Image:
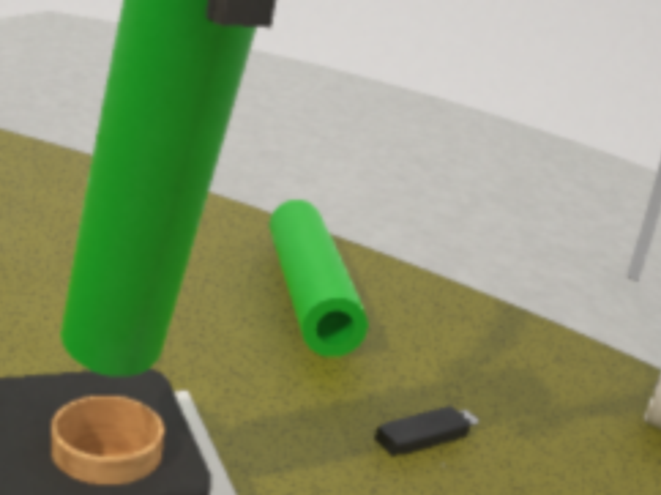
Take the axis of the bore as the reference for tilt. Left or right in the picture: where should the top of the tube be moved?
Left

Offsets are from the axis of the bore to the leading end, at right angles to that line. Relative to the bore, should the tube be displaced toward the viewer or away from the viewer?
Toward the viewer

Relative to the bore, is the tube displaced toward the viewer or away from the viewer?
Away from the viewer

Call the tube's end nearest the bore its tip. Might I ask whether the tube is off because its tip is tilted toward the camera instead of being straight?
No

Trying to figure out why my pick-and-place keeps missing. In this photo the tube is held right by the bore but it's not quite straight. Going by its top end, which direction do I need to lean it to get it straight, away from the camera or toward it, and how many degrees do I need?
Away from the camera, 14°
